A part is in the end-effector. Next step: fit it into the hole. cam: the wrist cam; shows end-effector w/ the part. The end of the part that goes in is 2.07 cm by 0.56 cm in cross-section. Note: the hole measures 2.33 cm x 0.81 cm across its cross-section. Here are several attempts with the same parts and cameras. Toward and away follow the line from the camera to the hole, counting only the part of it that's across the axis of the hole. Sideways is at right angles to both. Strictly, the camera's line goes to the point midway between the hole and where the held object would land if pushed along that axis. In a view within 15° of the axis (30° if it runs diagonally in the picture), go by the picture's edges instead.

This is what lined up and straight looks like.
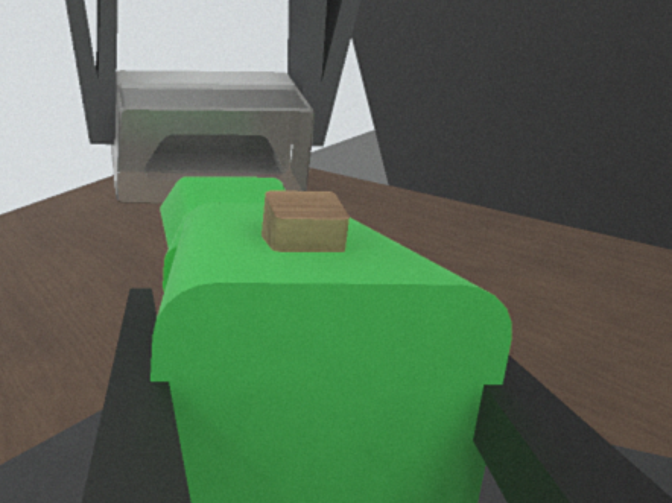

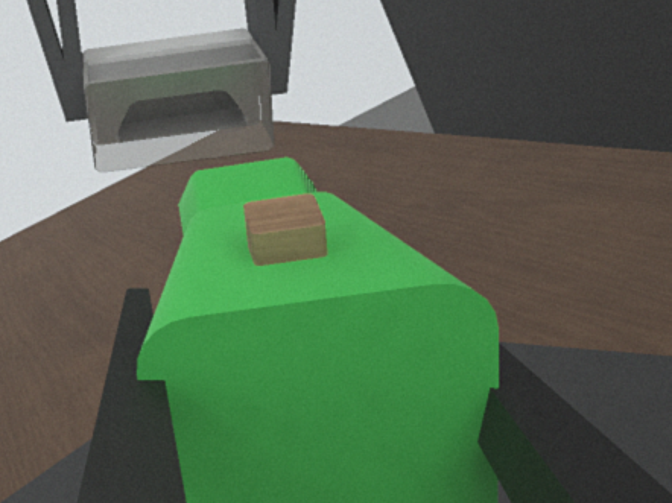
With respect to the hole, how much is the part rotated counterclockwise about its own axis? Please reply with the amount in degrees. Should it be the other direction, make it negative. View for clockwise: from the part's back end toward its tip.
2

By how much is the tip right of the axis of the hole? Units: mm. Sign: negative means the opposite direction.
6.1

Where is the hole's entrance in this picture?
(180, 117)
